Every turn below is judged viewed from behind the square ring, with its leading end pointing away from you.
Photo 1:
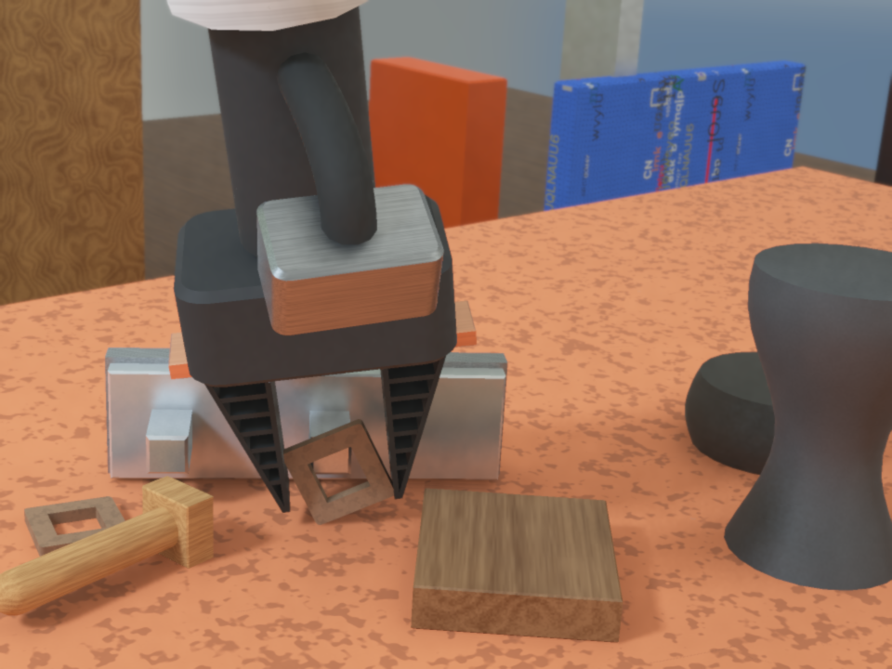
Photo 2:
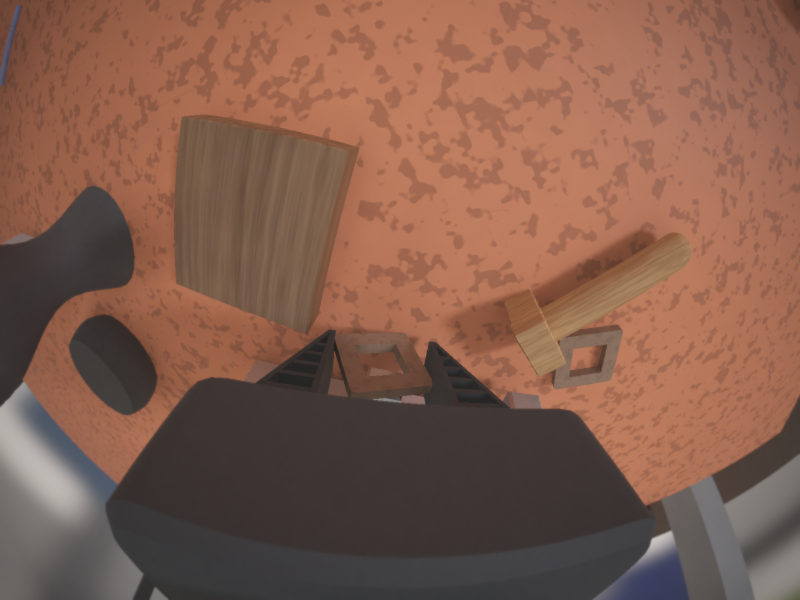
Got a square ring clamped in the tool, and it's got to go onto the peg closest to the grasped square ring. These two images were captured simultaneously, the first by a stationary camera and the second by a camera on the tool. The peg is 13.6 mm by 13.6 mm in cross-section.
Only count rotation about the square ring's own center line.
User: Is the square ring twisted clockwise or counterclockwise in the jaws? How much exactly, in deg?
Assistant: counterclockwise, 18.4 deg
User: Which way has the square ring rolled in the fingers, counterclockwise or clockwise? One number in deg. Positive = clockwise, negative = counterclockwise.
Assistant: -18.4
